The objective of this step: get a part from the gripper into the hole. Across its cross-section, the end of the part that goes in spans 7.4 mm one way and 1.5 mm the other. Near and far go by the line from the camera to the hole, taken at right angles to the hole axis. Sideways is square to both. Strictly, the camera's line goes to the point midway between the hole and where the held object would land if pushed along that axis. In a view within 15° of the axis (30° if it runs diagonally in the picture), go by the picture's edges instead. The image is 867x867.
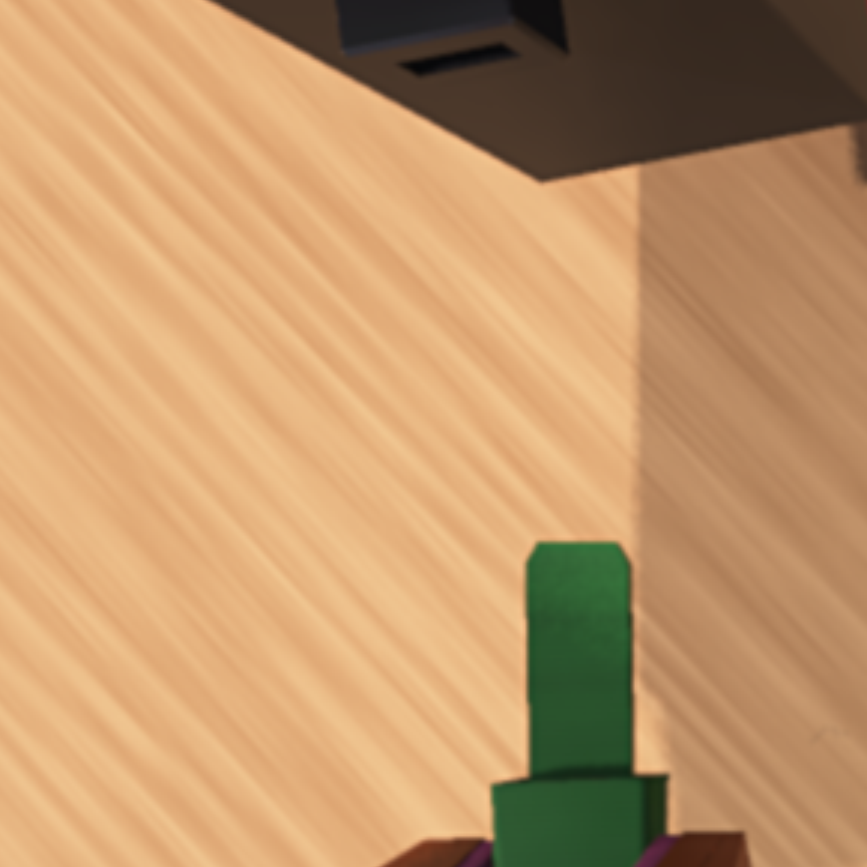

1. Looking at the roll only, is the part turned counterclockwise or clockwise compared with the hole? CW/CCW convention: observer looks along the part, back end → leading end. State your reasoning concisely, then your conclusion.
Across its leading end, its midline runs from (538, 542) to (617, 541)
Matched to the hole, that would run from (543, 543) to (613, 540)
So it's rolled about 17° clockwise
=> clockwise

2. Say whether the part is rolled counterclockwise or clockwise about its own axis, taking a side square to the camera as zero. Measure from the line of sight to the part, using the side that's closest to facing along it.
counterclockwise

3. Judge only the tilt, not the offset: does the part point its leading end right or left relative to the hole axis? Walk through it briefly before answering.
Leading end at (578, 542)
20 mm back along its center line: (583, 799)
If it were straight, that would be at (613, 796)
The difference has a component of 30.4 px left
At about 14.37 px/mm, that's 30.4 / 14.37 = 2.1 mm
Its back end leans asin(2.1 / 20) = 6° that way, so its leading end points right
=> right

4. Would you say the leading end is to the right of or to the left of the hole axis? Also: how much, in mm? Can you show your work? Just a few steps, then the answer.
Leading end at (578, 542), hole at (459, 60)
Gap along the axis ≈ 35.8 mm
Pushed straight in, it lands at (516, 93)
Its miss has a component of 52.7 px right
Scale that way ≈ 14.84 px/mm
Offset = 52.7 / 14.84 = 3.6 mm
=> right, 3.6 mm

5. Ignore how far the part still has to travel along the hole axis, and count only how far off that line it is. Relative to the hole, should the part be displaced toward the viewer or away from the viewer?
Toward the viewer

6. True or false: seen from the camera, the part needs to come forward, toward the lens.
True

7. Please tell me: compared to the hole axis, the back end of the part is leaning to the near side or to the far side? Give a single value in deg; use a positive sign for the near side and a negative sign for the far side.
-4

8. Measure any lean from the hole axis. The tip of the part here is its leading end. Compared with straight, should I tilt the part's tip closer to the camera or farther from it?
Farther from the camera.

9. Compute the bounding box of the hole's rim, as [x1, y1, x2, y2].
[394, 42, 523, 77]

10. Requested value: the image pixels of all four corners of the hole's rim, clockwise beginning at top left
(394, 63), (502, 42), (523, 56), (418, 77)

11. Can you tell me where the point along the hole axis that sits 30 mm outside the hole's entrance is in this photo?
(513, 456)

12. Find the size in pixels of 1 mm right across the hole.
15.4
